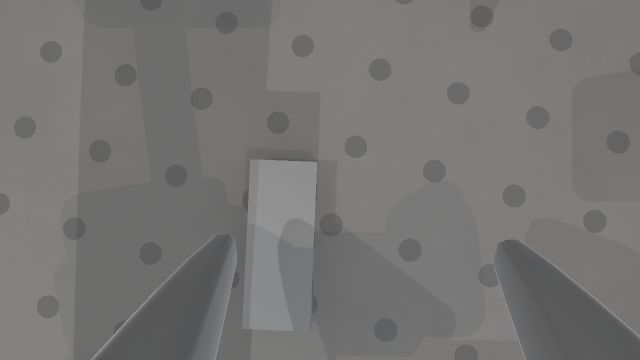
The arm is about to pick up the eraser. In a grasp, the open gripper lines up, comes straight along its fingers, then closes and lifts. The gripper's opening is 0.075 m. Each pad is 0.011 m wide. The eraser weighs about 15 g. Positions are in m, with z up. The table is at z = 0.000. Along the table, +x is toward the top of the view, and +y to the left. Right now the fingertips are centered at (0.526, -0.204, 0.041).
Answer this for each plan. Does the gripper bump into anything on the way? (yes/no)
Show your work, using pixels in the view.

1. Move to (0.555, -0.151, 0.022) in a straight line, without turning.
Path of the gripper's tip: (365, 250) to (204, 156)
Height above the table: 0.041 m to 0.022 m
Nothing is in the way.
Answer: no
